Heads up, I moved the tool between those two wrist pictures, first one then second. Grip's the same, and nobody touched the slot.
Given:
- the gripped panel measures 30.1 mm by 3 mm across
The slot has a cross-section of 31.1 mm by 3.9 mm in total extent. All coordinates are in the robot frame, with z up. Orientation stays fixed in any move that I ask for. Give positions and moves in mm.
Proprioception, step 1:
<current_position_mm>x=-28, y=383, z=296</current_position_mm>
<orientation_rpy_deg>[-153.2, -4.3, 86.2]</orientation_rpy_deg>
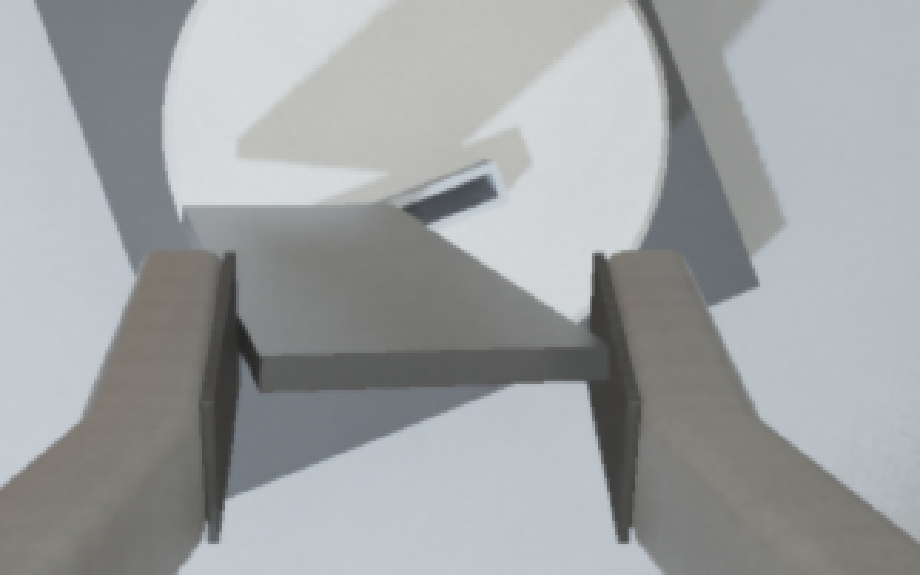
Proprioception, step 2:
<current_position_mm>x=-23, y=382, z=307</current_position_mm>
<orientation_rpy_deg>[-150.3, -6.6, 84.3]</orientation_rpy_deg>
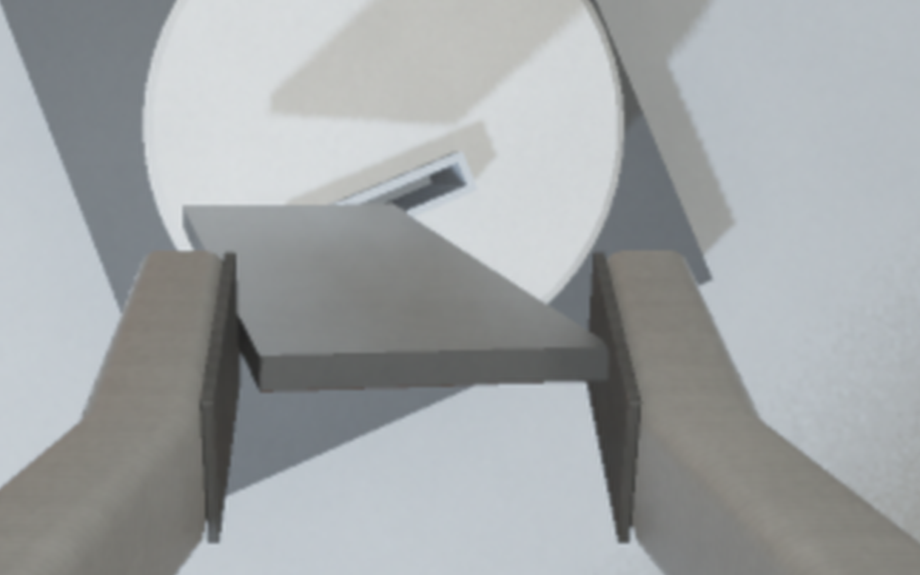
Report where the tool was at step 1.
x=-28, y=383, z=296
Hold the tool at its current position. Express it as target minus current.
x=0, y=0, z=0
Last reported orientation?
[-150.3, -6.6, 84.3]
